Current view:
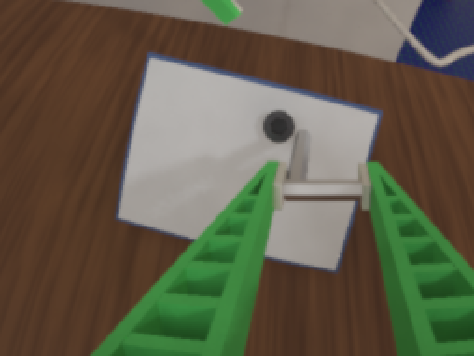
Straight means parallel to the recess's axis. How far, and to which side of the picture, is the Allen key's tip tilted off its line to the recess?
6° to the right
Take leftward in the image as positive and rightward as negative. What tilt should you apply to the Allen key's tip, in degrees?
6°
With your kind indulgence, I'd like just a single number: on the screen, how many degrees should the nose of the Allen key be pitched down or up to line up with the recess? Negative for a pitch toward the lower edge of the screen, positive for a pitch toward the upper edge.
-11°
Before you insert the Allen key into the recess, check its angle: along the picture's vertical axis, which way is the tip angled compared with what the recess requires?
Up
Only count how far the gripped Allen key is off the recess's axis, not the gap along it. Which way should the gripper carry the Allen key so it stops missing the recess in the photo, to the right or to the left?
It should carry it to the left.
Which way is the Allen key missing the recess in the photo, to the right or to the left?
It's missing it to the right.
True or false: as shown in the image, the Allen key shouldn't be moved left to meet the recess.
False
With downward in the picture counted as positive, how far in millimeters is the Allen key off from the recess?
+3 mm
